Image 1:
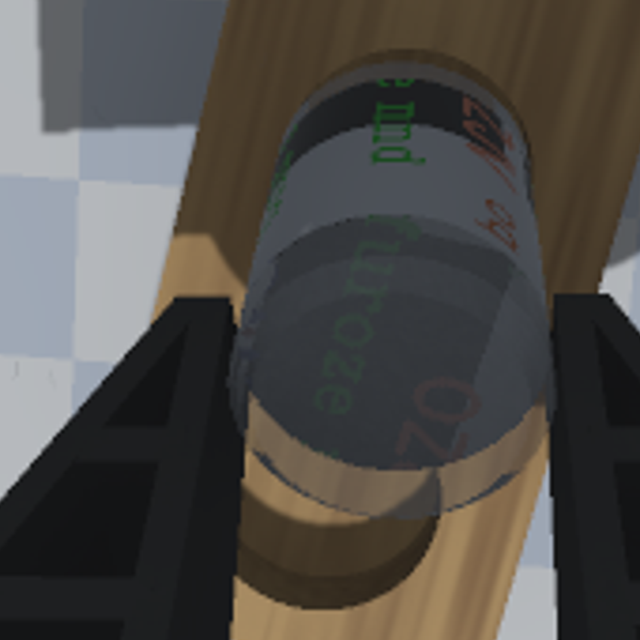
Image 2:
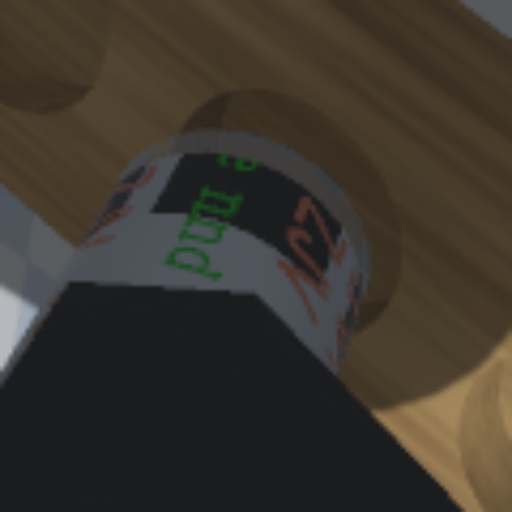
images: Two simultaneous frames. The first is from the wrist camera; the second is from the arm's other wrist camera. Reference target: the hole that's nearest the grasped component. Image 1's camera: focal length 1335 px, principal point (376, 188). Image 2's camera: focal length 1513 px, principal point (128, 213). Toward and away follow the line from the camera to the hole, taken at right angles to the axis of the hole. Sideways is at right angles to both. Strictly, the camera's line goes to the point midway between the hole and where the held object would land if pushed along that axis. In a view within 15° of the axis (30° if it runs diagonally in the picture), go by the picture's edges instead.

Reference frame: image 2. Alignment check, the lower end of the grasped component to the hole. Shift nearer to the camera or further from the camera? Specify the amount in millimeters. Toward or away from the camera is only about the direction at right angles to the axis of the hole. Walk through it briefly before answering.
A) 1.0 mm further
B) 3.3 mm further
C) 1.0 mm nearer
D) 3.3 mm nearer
Leading end at (240, 236), hole at (279, 218)
Gap along the axis ≈ 4.8 mm
Pushed straight in, it lands at (268, 215)
Its miss has a component of 7.4 px further from the camera
Scale that way ≈ 7.37 px/mm
Offset = 7.4 / 7.37 = 1.0 mm
Answer: C

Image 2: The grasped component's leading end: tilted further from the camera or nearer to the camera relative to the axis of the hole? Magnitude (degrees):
further, 10°

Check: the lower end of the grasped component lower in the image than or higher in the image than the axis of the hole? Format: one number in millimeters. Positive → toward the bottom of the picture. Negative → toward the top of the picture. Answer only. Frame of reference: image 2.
-0.9

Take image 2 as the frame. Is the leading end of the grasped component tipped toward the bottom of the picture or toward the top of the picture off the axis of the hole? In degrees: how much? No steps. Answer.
up, 17°
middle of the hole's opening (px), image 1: (406, 174)
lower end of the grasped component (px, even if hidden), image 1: (403, 168)
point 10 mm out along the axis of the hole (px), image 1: (406, 188)
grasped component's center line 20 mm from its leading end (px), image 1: (397, 270)
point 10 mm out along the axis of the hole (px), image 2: (221, 262)
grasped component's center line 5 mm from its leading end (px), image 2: (227, 265)
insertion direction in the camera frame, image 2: [0.62, -0.41, 0.67]
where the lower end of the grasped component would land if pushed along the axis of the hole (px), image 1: (403, 162)
